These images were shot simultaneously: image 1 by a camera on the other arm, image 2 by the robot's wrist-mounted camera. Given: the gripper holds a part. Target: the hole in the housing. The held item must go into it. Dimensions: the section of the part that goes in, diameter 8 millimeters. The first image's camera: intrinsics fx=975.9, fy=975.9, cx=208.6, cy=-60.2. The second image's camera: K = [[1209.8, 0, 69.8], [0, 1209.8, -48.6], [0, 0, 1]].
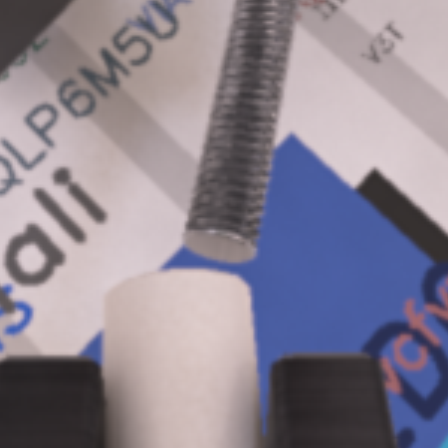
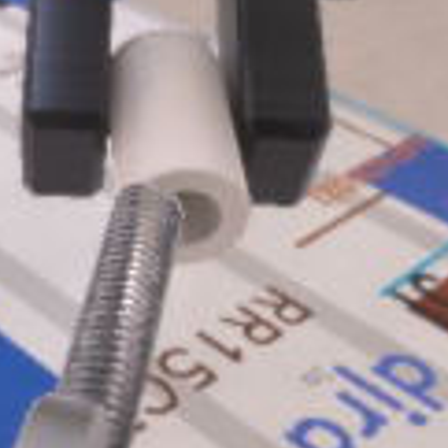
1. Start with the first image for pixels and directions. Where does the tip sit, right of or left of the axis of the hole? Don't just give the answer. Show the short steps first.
Tip at [218, 248], hole at [176, 292]
Gap along the axis ≈ 2.9 mm
Pushed straight in, it lands at [220, 276]
Its miss has a component of 45.5 px right
Scale that way ≈ 9.69 px/mm
Offset = 45.5 / 9.69 = 4.7 mm
Answer: right
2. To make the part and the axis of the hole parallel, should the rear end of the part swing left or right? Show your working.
Tip at [218, 248]
30 mm back along its center line: [265, 9]
If it were straight, that would be at [199, 7]
The difference has a component of 65.9 px right
At about 8.2 px/mm, that's 65.9 / 8.2 = 8.0 mm
Its rear end leans asin(8.0 / 30) = 15° that way, so its tip points left
Answer: left
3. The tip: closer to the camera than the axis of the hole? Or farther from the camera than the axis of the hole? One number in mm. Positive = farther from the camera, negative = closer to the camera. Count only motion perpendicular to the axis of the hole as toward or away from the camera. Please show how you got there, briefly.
The first image: tip at [218, 248], hole at [176, 292]
The second image: tip at [149, 208], hole at [184, 218]
Let g be the gap along the axis, d the offset away from the first image's camera, and s the offset to the right in the first image
s ≈ 4.7 mm
In the first image it looks 4.0 mm out along the axis: 0.95 g - 0.3 d + 0.01 s = 4.0
In the second image it looks -1.6 mm out along the axis: 0.7 g + 0.7 d - 0.16 s = -1.6
Solving: g = 2.9 mm, d = -4.1 mm
Answer: -4.1
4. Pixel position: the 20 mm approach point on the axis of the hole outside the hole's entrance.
[167, 120]
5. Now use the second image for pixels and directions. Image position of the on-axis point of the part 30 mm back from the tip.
[89, 431]
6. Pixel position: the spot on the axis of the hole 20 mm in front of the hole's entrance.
[207, 359]
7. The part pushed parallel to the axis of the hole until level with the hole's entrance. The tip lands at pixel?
[147, 191]
